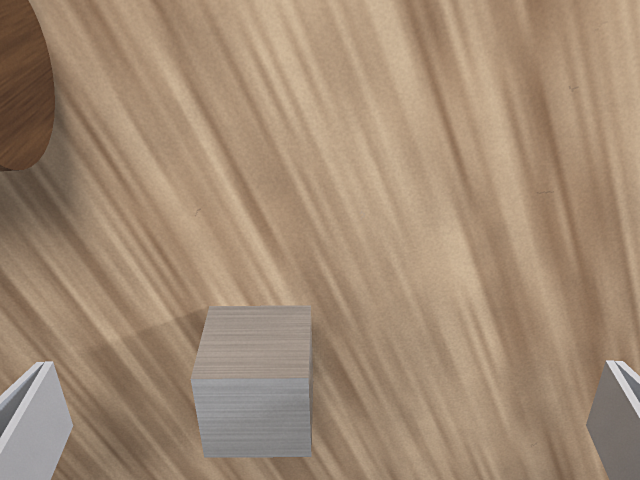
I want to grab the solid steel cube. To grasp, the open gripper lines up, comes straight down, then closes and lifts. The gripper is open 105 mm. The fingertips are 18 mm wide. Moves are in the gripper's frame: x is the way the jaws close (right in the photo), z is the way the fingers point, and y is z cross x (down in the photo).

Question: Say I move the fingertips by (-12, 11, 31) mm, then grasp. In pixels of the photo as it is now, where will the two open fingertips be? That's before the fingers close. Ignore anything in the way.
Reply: (70, 335) and (490, 334)

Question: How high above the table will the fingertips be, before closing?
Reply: 12 mm

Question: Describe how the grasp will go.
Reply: It's held firmly, and lifts cleanly.

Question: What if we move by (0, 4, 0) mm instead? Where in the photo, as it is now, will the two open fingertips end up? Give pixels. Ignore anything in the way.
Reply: (68, 409) and (590, 408)
